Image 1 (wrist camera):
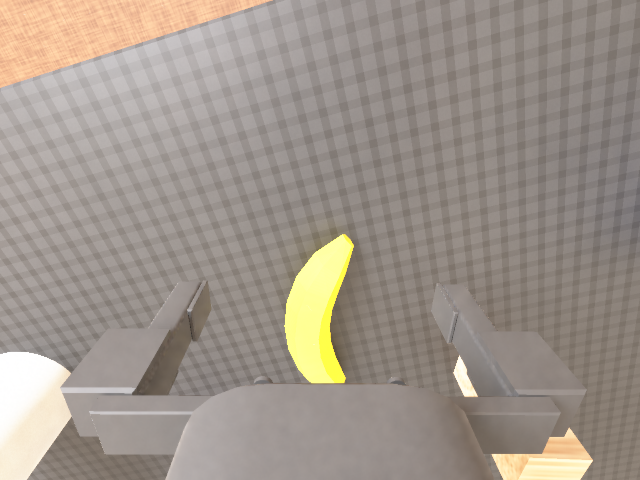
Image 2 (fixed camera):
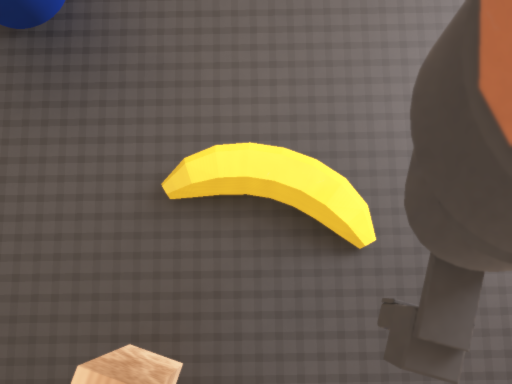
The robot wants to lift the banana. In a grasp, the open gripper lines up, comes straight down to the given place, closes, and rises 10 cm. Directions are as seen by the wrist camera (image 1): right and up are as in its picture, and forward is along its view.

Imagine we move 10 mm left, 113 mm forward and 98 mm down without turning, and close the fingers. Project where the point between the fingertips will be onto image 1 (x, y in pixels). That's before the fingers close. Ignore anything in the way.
(309, 398)

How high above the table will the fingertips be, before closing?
19 mm

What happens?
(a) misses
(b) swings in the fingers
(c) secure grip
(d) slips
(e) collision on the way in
a

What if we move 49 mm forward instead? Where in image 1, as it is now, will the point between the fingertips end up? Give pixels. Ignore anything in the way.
(321, 282)

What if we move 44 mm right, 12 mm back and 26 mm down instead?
(427, 362)
